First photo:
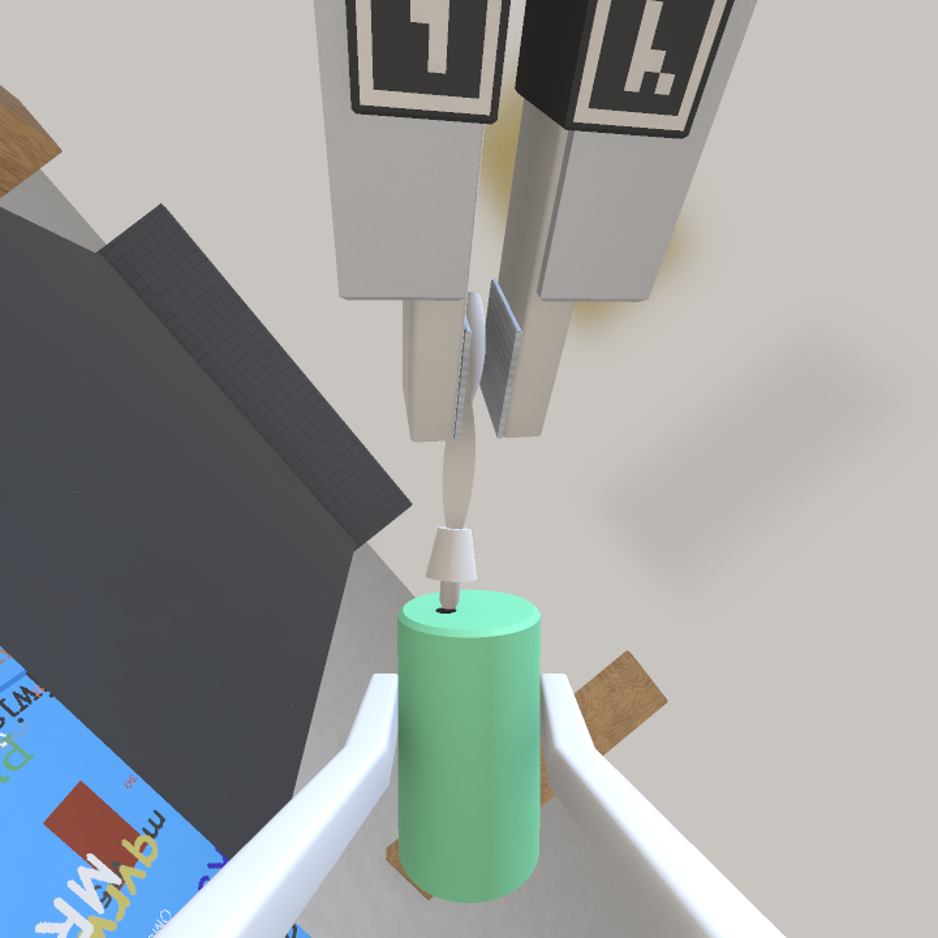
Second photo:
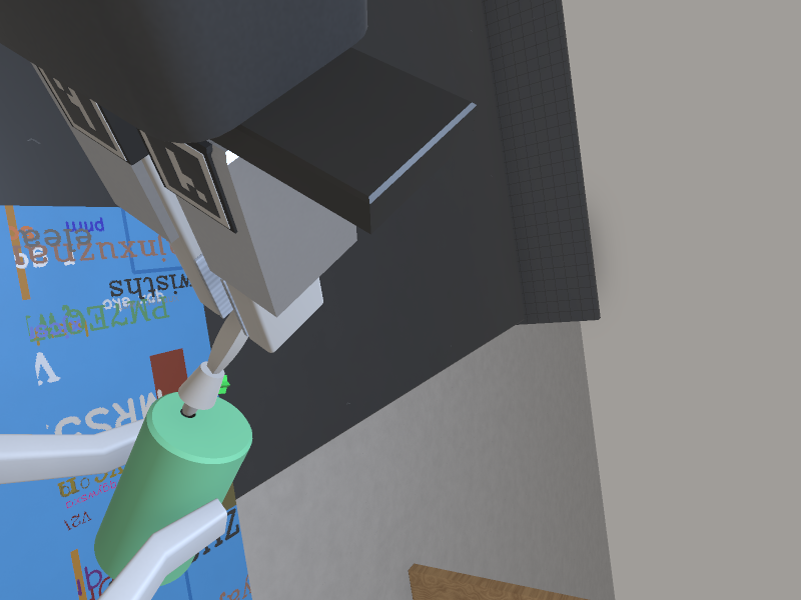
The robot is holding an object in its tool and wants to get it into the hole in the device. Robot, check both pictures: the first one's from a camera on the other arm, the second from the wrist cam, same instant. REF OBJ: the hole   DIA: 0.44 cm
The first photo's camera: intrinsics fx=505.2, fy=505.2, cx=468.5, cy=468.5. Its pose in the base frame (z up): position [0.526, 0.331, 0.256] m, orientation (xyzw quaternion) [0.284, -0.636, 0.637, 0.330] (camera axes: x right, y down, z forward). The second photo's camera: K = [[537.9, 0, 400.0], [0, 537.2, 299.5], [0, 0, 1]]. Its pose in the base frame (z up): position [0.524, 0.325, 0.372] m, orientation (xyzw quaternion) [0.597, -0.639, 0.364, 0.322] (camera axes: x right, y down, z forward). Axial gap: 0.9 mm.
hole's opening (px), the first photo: (445, 610)
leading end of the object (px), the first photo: (448, 607)
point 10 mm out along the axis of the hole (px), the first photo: (445, 562)
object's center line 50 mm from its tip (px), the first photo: (466, 367)
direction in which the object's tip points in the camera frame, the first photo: [-0.07, 1.00, -0.03]
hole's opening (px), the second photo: (188, 412)
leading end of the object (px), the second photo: (187, 412)
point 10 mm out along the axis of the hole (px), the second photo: (200, 385)
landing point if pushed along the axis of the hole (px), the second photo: (186, 414)
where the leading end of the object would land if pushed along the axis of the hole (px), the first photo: (448, 611)

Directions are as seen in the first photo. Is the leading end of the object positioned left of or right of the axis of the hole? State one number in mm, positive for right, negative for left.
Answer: +0.6

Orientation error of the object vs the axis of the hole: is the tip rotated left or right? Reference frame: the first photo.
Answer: left

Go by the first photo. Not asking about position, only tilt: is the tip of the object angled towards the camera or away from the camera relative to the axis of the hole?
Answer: towards

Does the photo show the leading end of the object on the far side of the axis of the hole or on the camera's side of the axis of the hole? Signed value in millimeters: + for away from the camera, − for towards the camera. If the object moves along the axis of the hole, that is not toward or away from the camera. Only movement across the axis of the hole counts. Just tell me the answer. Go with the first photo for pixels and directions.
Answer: -0.9

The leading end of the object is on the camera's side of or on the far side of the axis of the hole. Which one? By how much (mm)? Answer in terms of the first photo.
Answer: camera's side, 0.9 mm

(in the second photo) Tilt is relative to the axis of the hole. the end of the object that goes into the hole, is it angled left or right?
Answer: left
